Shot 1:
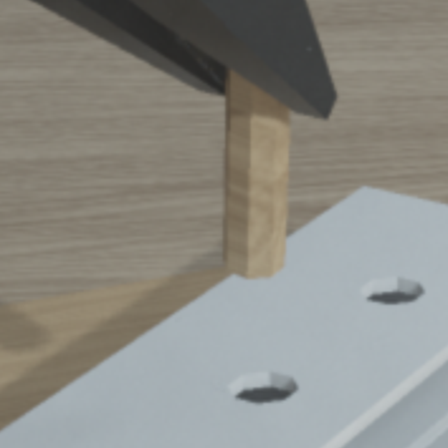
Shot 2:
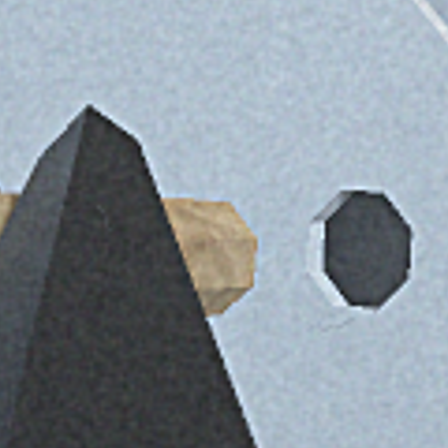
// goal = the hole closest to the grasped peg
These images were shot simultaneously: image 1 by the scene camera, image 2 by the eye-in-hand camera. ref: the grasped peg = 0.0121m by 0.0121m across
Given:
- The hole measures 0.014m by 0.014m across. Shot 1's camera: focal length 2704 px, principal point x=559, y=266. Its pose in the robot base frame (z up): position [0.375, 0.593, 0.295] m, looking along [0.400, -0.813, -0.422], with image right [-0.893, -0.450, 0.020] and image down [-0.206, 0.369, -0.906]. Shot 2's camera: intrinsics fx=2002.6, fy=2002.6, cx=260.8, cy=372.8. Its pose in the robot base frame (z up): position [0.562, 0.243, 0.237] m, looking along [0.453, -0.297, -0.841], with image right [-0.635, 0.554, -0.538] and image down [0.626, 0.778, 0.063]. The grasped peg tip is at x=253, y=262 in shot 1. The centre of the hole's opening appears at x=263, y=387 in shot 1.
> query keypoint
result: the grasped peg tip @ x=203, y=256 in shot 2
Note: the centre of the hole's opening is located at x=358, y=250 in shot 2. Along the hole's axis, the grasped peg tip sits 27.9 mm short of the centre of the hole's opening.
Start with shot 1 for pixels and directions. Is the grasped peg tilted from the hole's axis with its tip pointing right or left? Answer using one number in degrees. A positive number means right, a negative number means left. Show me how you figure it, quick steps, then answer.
Tip at x=253, y=262
30 mm back along its center line: x=257, y=139
If it were straight, that would be at x=249, y=128
The difference has a component of 7.0 px right
At about 4.99 px/mm, that's 7.0 / 4.99 = 1.4 mm
Its rear end leans asin(1.4 / 30) = 3° that way, so its tip points left
=> -3

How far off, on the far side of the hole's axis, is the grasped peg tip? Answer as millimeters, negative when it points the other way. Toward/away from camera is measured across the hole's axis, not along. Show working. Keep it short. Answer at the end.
Shot 1: tip at x=253, y=262, hole at x=263, y=387
Shot 2: tip at x=203, y=256, hole at x=358, y=250
Let g be the gap along the axis, d the offset away from shot 1's camera, and s the offset to the right in shot 1
s ≈ -1.3 mm
In shot 1 it looks 26.1 mm out along the axis: 0.89 g + 0.46 d = 26.1
In shot 2 it looks 16.6 mm out along the axis: 0.5 g + 0.83 d - 0.26 s = 16.6
Solving: g = 27.9 mm, d = 2.8 mm
=> 2.8

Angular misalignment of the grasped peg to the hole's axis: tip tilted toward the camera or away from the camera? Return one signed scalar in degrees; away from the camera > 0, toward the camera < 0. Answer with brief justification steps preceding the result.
If it were straight, the grasped peg would be seen about 65° from end-on
It's seen about 56° from end-on
Its rear end leans 65 - 56 = 9° toward the camera, so its tip points away from the camera
=> 9
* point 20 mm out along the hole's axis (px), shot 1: x=261, y=302
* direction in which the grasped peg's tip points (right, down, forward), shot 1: [-0.08, 0.83, 0.56]
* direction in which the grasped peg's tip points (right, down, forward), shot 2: [0.39, -0.07, 0.92]
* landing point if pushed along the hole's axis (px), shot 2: x=335, y=253
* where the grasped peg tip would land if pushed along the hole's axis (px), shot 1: x=257, y=381
